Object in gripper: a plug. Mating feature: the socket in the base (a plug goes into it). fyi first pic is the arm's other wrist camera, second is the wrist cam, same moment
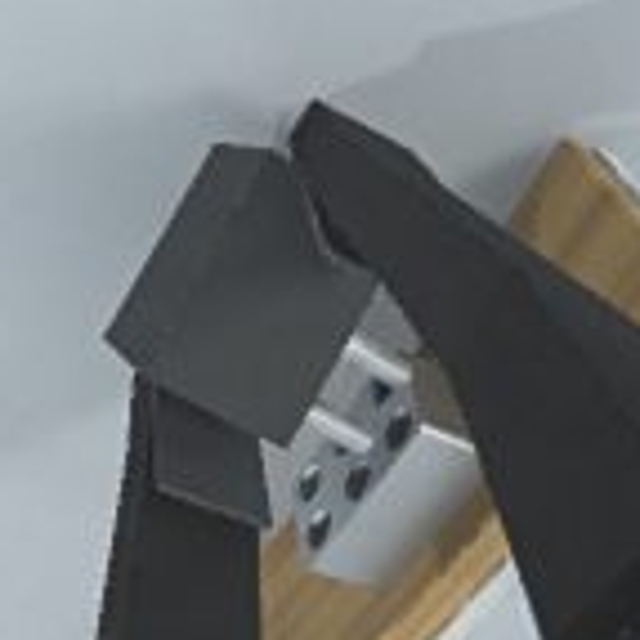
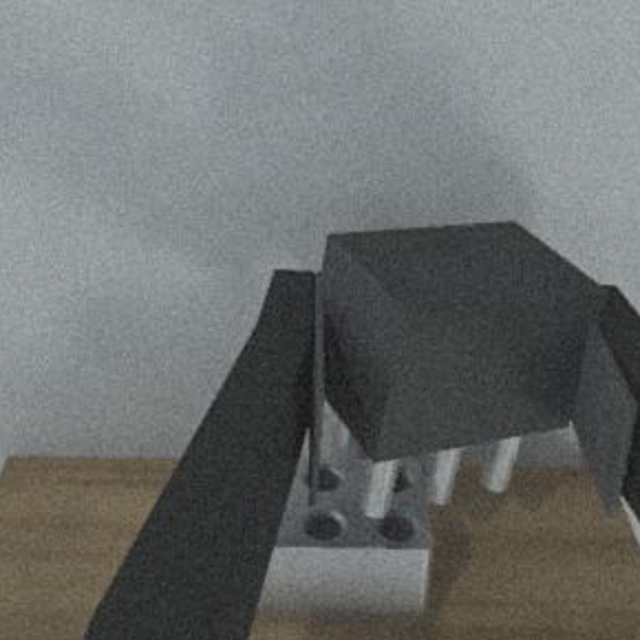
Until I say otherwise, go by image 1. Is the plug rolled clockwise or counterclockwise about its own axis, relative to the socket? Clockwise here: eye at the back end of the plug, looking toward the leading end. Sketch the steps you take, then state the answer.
Across its leading end, its midline runs from [343, 440] to [424, 295]
Matched to the socket, that would run from [333, 423] to [438, 307]
So it's rolled about 25° counterclockwise
Answer: counterclockwise

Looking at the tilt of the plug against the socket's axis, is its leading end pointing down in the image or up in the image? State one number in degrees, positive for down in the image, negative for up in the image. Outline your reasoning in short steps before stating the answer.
Leading end at [384, 367]
30 mm back along its center line: [238, 283]
If it were straight, that would be at [225, 300]
The difference has a component of 19.5 px up in the image
At about 6.44 px/mm, that's 19.5 / 6.44 = 3.0 mm
Its back end leans asin(3.0 / 30) = 6° that way, so its leading end points down in the image
Answer: 6

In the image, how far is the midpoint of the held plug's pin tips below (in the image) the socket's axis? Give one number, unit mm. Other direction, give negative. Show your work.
Leading end at [384, 367], socket at [351, 458]
Gap along the axis ≈ 2.9 mm
Pushed straight in, it lands at [399, 373]
Its miss has a component of 96.5 px up in the image
Scale that way ≈ 6.0 px/mm
Offset = 96.5 / 6.0 = 16.1 mm
Answer: -16.1

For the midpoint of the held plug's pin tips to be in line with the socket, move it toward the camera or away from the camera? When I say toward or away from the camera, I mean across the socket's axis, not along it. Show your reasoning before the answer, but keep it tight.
Image 1: leading end at [384, 367], socket at [351, 458]
Image 2: leading end at [418, 472], socket at [323, 500]
Let g be the gap along the axis, d the offset away from image 1's camera, and s the offset downward in image 1
s ≈ -16.1 mm
In image 1 it looks 0.3 mm out along the axis: 0.89 g + 0.45 d + 0.02 s = 0.3
In image 2 it looks 16.0 mm across the axis (right is positive): -0.52 d - 0.85 s = 16.0
Solving: g = 2.9 mm, d = -4.5 mm
Answer: away

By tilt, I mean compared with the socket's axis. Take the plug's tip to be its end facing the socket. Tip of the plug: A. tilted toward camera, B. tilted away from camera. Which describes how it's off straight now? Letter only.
B

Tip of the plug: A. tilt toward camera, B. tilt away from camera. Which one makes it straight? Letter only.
A

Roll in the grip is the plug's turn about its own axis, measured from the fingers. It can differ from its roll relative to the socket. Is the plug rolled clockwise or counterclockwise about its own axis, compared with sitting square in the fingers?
counterclockwise
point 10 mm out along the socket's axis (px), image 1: [301, 439]
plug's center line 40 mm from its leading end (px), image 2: [465, 266]
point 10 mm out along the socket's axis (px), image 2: [325, 450]
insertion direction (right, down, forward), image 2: [-0.04, 0.93, 0.37]
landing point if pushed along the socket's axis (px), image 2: [416, 486]
